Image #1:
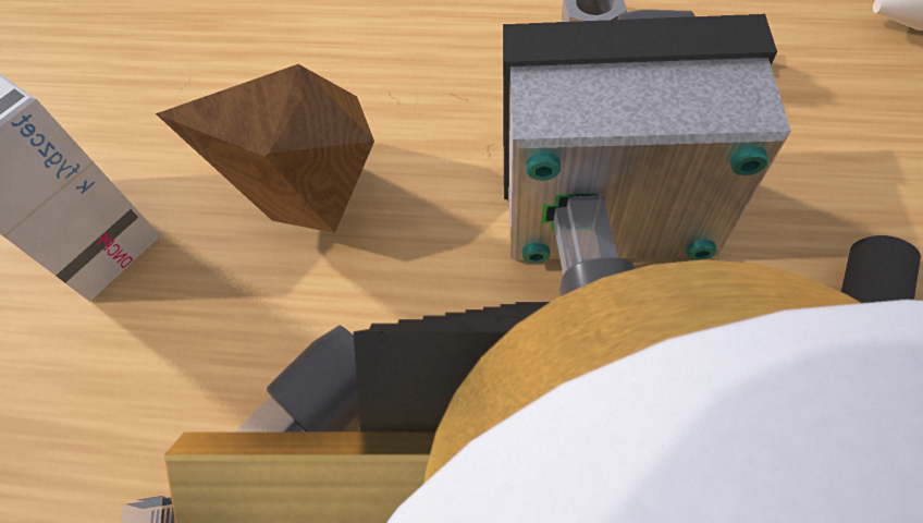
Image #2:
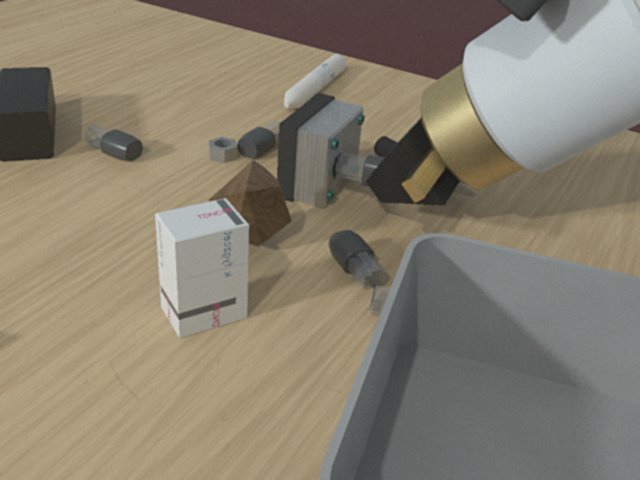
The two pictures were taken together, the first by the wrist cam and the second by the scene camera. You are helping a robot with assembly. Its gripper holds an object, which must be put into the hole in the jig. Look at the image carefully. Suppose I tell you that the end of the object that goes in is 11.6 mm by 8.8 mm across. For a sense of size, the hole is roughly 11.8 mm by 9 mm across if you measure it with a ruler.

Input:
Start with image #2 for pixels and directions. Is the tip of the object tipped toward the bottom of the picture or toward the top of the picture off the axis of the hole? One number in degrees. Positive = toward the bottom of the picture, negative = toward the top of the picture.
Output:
+2.6
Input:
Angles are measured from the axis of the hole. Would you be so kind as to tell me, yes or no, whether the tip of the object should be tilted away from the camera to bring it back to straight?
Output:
Yes
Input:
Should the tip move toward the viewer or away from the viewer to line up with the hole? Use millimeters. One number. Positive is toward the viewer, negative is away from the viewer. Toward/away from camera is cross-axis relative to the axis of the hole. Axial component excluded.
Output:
+1
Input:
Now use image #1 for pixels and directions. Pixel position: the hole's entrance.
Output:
(574,213)
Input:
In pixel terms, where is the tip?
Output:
(581,211)
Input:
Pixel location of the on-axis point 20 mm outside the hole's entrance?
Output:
(582,303)
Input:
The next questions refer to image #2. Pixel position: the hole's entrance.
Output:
(336,166)
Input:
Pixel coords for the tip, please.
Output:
(338,163)
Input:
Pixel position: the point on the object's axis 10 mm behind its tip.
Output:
(356,167)
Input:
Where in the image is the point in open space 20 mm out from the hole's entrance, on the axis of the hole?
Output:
(371,176)
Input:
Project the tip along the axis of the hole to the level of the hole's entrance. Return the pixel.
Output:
(337,163)
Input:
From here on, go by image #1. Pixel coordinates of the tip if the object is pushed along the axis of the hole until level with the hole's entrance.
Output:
(581,210)
